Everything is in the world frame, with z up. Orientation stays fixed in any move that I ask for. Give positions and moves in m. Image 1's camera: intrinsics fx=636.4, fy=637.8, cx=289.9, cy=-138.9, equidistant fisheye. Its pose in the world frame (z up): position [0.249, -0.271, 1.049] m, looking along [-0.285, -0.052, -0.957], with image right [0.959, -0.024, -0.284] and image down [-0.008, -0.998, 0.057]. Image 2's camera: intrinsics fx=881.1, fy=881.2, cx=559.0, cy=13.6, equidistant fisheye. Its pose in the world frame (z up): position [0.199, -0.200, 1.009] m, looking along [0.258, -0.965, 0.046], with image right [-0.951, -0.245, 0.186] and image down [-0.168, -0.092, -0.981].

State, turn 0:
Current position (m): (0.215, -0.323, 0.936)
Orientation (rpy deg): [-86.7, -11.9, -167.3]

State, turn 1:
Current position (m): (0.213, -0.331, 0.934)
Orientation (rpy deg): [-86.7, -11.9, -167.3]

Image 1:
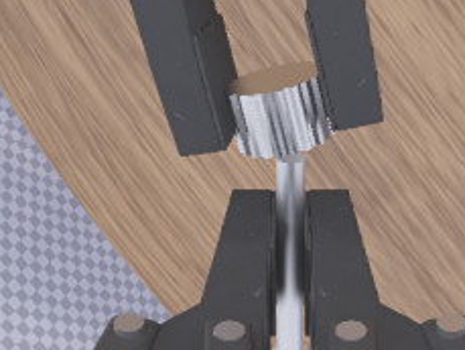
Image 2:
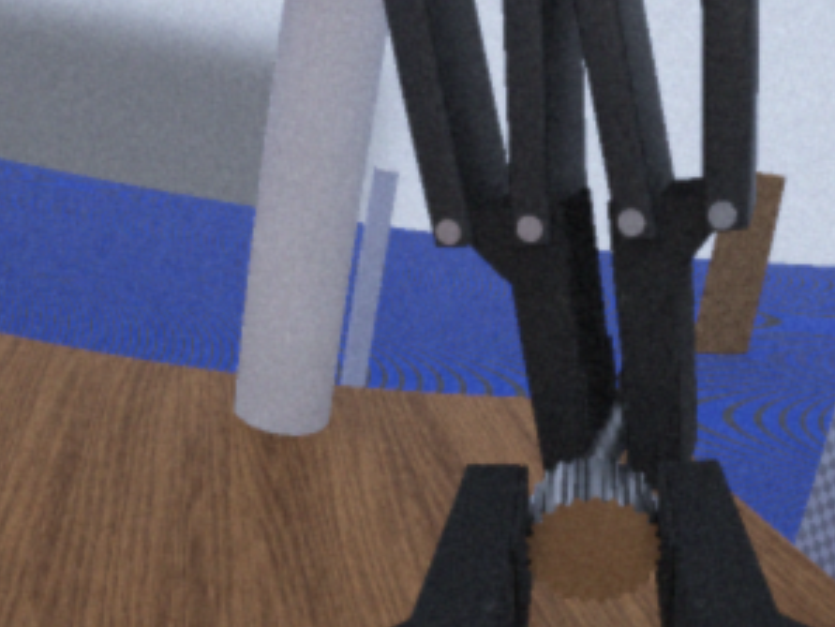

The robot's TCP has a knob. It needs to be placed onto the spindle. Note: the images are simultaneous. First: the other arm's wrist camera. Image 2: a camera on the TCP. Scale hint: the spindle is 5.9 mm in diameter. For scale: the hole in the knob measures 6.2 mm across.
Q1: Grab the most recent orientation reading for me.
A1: [-86.7, -11.9, -167.3]
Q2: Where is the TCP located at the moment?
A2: (0.213, -0.331, 0.934)
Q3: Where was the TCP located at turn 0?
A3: (0.215, -0.323, 0.936)
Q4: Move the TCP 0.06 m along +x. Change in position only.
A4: (0.060, 0.000, 0.000)
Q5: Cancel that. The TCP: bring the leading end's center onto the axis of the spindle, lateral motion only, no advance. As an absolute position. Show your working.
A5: Now at (0.213, -0.331, 0.934)
Move by (0.002, 0.000, 0.003)
x: 0.213 + 0.002 = 0.215
y: -0.331 + 0.000 = -0.331
z: 0.934 + 0.003 = 0.937
=> (0.215, -0.331, 0.937)
